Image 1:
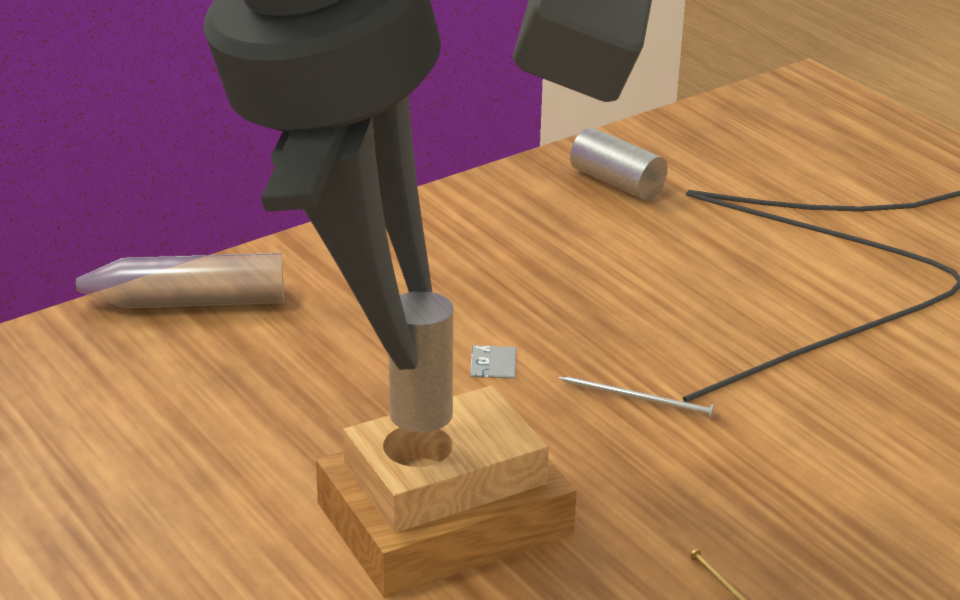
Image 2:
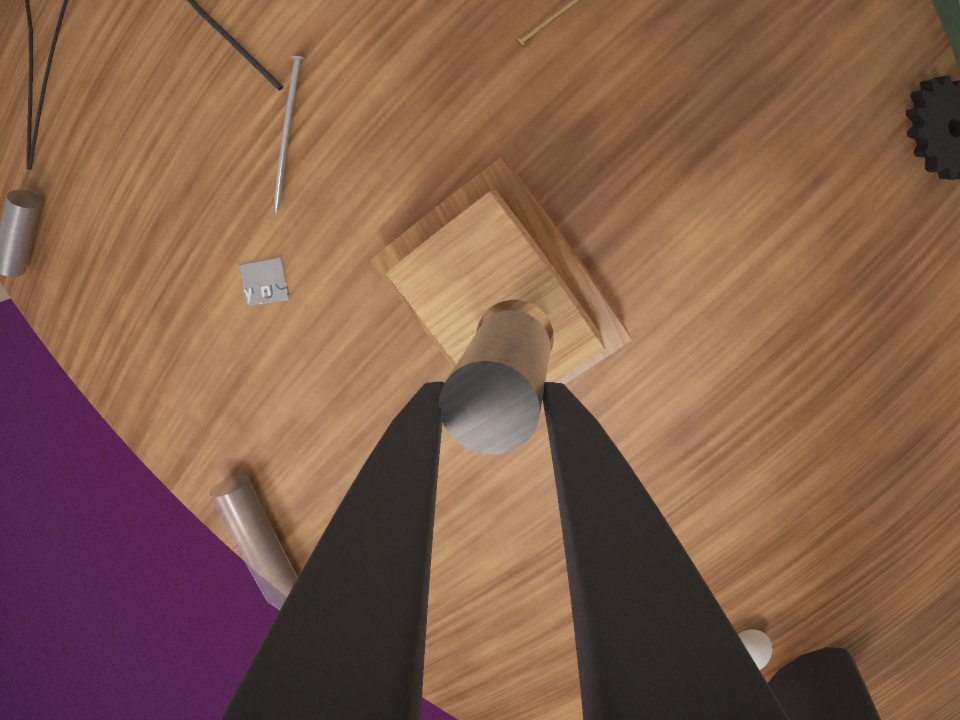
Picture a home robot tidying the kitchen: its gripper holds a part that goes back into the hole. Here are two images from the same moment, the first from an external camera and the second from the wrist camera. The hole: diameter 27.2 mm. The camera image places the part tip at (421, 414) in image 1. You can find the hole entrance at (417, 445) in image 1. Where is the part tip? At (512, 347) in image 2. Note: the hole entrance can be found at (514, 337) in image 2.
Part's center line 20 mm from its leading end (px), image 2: (504, 369)
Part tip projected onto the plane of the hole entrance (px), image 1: (421, 446)
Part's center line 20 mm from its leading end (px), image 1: (420, 370)

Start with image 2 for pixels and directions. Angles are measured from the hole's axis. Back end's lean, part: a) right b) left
b
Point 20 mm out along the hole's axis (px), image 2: (510, 355)
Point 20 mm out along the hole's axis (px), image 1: (417, 403)
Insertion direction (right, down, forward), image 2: [0.13, -0.32, 0.94]

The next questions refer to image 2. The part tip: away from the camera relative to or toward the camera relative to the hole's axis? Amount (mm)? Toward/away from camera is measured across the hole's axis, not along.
1 mm toward

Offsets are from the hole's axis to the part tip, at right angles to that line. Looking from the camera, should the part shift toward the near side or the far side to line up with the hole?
Far side
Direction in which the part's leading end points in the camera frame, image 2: [0.18, -0.33, 0.93]
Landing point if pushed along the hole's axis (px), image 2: (515, 334)
